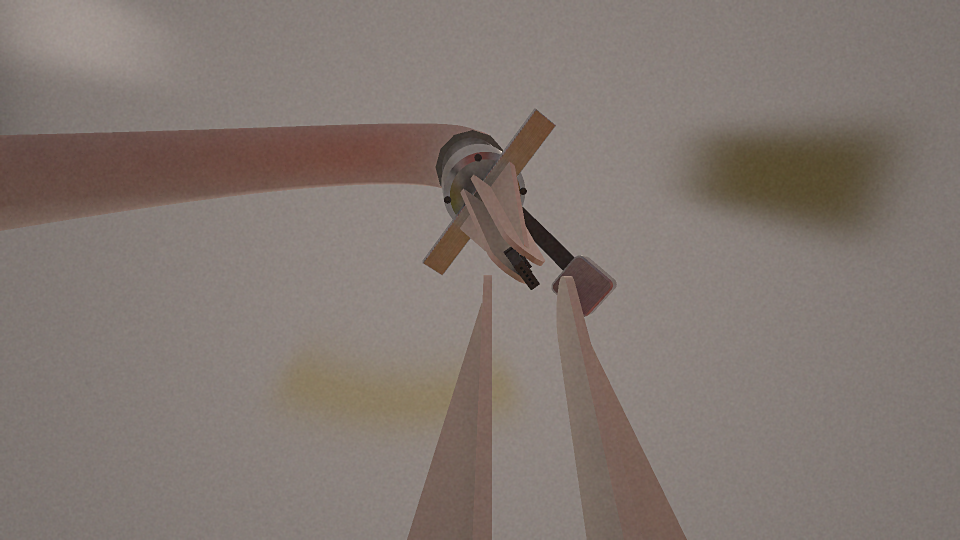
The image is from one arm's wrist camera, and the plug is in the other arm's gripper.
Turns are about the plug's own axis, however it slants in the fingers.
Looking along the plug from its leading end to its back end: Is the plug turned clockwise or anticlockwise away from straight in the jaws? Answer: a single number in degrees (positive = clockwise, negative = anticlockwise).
18

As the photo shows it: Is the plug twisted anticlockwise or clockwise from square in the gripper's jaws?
clockwise
